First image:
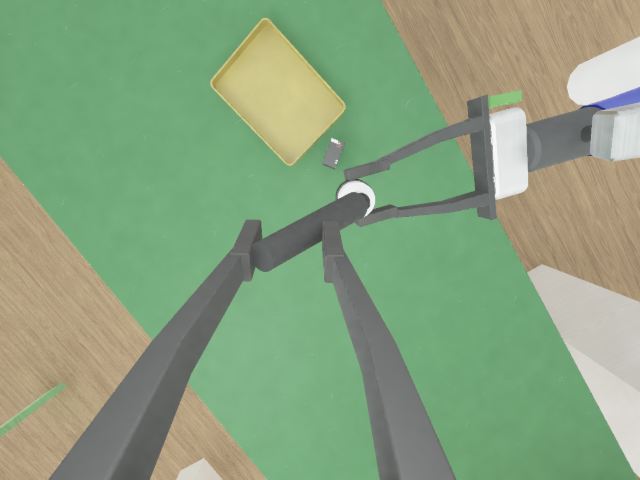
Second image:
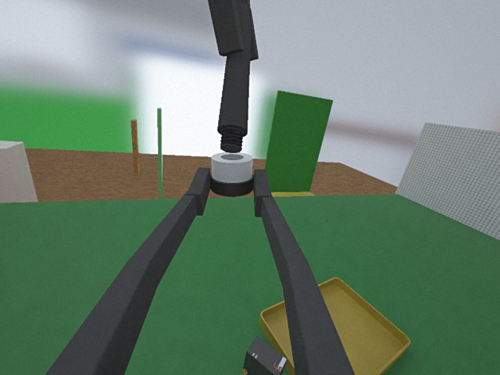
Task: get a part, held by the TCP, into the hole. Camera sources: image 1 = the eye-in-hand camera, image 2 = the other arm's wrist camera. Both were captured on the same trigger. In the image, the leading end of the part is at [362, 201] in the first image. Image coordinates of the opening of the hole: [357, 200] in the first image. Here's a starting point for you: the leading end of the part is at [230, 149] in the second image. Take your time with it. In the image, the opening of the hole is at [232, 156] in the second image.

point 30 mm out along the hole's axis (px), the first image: [362, 207]
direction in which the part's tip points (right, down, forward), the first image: [0.54, -0.34, 0.77]
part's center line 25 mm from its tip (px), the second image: [233, 116]
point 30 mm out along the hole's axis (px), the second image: [232, 112]
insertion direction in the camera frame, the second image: [-0.04, 0.92, 0.40]
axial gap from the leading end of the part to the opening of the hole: 6 mm
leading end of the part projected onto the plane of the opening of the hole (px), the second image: [230, 158]
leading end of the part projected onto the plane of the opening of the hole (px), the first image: [360, 200]

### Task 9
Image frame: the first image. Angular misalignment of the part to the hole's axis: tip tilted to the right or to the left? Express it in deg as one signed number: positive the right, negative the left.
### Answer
+34

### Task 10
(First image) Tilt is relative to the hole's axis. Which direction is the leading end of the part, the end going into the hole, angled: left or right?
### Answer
right

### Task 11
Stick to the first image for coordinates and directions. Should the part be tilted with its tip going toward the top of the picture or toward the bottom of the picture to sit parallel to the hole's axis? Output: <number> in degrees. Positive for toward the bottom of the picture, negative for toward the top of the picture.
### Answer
+6
